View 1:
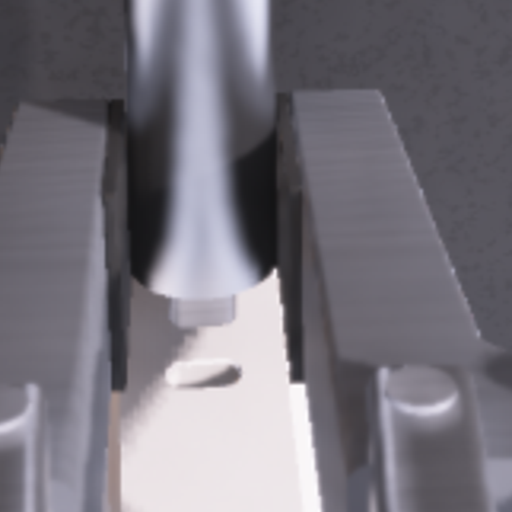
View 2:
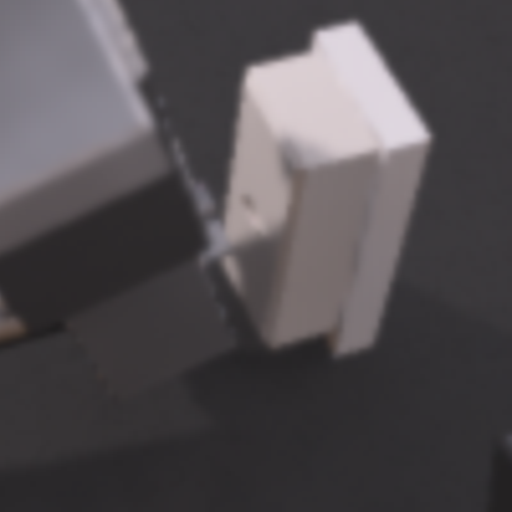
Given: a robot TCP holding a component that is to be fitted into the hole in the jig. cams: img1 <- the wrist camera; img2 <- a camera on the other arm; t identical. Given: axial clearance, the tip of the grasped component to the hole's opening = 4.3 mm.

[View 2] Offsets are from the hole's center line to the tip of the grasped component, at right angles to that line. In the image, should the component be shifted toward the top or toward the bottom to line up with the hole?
Toward the top

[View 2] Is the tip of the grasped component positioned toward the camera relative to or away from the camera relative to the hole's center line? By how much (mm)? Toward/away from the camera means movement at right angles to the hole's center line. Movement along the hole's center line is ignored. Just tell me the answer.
Away, 3 mm

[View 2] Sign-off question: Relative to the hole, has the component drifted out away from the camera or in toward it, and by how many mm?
Out away from the camera, 3 mm

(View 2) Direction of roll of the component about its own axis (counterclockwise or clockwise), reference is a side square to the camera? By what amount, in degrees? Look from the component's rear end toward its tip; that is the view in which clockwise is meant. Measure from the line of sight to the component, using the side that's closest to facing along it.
Hard to tell from this view: somewhere between 24° counterclockwise and 77° counterclockwise. A closer look or another angle would help.

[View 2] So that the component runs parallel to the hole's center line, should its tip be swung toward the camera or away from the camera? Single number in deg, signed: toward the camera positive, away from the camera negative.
-4
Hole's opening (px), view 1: [204, 373]
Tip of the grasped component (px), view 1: [203, 318]
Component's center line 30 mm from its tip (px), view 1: [201, 79]
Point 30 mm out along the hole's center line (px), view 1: [197, 157]
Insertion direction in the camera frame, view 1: [-0.01, 0.80, 0.60]
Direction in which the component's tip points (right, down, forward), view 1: [-0.02, 0.84, 0.54]
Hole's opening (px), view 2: [254, 215]
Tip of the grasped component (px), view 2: [224, 236]
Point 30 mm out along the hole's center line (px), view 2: [60, 269]
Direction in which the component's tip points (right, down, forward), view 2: [0.95, -0.29, 0.11]
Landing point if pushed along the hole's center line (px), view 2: [251, 229]
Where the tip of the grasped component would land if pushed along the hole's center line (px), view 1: [204, 346]
